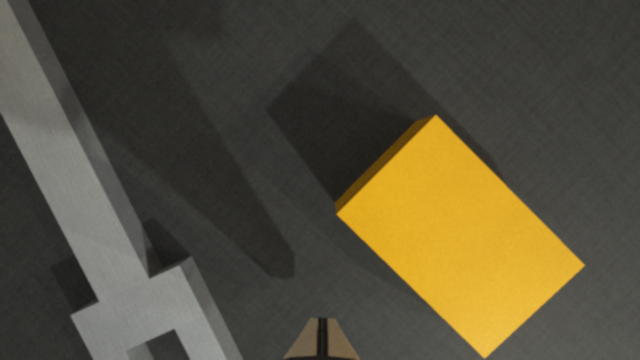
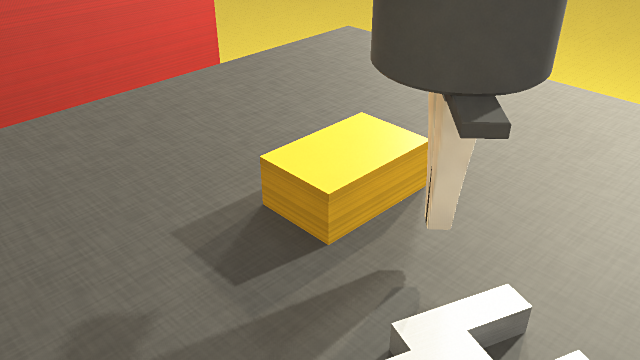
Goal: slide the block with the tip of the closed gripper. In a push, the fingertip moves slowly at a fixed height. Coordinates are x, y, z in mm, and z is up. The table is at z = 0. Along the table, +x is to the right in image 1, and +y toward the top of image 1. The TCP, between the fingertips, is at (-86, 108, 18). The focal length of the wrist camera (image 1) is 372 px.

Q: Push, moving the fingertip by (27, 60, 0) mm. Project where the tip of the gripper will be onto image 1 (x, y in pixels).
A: (387, 192)

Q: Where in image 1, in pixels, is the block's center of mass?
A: (447, 231)

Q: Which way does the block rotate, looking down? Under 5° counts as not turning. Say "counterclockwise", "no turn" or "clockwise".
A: clockwise
